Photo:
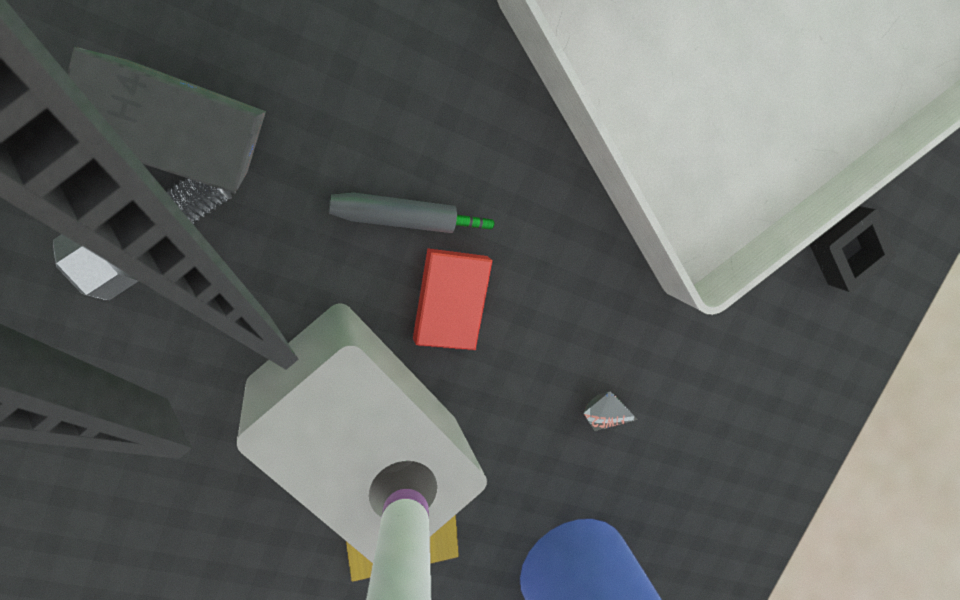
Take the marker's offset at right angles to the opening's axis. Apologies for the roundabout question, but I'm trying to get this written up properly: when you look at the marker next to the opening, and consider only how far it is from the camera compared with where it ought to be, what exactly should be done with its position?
Move it closer to the camera
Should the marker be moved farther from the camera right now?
No
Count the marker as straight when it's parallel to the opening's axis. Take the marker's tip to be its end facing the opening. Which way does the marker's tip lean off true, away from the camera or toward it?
Away
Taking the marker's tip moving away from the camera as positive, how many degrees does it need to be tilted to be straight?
-18°
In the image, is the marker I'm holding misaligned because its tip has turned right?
Yes
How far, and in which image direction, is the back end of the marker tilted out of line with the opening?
7° to the left
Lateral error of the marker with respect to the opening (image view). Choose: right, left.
Left
